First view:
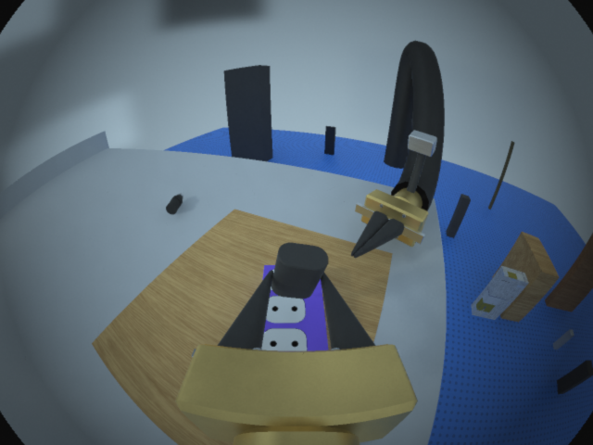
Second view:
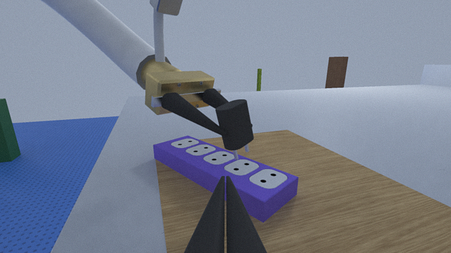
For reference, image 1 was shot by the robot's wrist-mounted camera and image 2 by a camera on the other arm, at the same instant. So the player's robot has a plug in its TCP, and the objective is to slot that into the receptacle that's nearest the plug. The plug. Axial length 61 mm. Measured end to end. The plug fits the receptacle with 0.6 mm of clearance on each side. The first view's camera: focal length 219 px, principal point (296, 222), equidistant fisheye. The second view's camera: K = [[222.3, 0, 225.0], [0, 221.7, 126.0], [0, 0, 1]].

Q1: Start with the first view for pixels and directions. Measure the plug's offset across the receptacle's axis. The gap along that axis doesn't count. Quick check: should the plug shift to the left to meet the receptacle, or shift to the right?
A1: It should shift to the left.
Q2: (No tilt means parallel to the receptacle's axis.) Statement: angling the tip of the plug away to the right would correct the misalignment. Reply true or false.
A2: true
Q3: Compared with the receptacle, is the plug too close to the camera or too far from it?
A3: Too far
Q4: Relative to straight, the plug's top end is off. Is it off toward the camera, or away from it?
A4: toward
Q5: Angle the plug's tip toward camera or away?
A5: toward
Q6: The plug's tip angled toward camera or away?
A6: away
